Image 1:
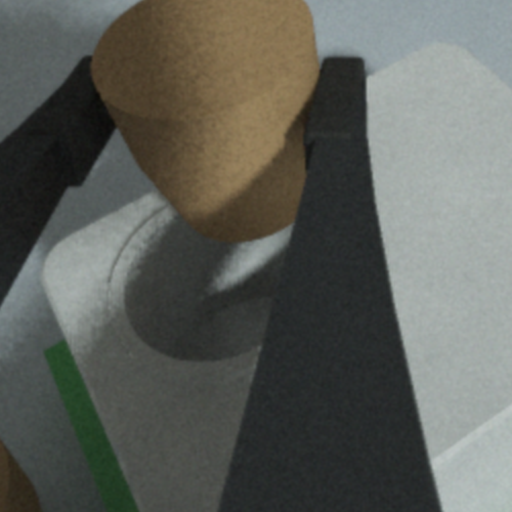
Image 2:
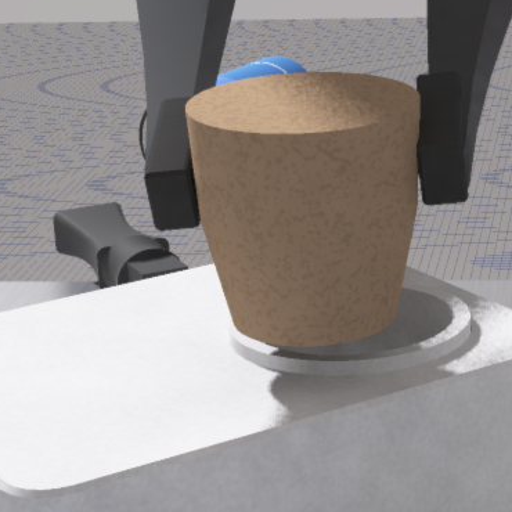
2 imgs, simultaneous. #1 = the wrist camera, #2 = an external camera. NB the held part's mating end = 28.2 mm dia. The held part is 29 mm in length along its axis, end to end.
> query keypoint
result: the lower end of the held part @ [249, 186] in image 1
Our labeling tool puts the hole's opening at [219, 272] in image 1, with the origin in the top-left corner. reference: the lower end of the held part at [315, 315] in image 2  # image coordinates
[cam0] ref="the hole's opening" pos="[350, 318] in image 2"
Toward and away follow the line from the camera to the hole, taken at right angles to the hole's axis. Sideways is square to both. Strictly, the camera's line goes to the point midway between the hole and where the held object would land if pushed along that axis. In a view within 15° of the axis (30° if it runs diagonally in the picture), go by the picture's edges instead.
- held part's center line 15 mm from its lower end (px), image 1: [227, 117]
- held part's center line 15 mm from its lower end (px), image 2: [309, 207]
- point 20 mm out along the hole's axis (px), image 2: [343, 179]
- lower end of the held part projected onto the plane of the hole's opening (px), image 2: [316, 349]
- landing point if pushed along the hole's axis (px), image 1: [255, 205]

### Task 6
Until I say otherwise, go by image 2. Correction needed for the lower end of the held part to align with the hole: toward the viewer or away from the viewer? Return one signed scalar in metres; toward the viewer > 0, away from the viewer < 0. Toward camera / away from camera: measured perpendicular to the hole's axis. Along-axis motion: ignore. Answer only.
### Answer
-0.012

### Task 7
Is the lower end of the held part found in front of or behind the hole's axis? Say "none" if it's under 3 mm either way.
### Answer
in front

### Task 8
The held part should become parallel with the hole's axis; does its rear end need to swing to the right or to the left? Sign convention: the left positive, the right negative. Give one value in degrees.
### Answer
0

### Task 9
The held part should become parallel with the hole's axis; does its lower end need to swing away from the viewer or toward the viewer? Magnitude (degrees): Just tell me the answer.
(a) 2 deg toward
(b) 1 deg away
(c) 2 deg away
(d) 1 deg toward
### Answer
a

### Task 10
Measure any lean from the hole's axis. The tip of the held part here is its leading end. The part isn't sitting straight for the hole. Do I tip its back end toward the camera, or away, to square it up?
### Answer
Away

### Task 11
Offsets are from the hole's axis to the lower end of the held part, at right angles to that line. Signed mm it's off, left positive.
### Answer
5 mm

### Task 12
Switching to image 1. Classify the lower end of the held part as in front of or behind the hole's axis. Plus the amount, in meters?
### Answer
0.009 m behind

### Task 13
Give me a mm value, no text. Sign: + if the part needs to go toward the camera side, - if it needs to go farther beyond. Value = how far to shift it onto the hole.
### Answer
9
